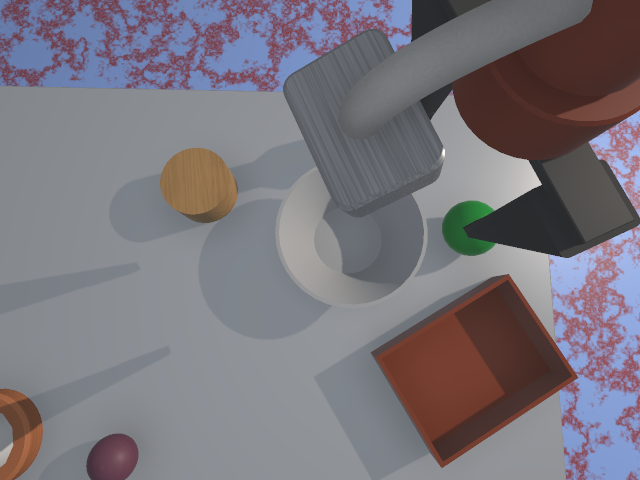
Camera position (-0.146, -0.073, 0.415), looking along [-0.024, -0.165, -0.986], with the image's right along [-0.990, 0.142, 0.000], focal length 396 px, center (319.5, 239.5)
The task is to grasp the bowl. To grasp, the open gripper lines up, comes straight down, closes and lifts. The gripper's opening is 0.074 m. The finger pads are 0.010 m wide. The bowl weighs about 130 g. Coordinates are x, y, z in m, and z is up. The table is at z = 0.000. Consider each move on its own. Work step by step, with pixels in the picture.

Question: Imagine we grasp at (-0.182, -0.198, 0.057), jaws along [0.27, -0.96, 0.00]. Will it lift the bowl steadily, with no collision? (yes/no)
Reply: Open fingertips: (323, 135) and (356, 203)
Their height above the table: 0.057 m
Way in: clear.
Between the pads: nothing. They close 0.005 m short of it.
Answer: no

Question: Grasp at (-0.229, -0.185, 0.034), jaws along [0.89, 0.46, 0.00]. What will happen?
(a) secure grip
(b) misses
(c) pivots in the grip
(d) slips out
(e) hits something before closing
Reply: Open fingertips: (356, 203) and (415, 162)
Their height above the table: 0.034 m
Way in: clear.
The fingers overlap it by 0.019 m from their tips.
Width at the pads: 0.018 m
Once gripped, the pads press on it about 30° from head-on.
Weight: about 130 g
Center of mass: (349, 236), 0.064 m horizontally from the middle of where it's gripped
That's more twist than the pads can resist.
Answer: c
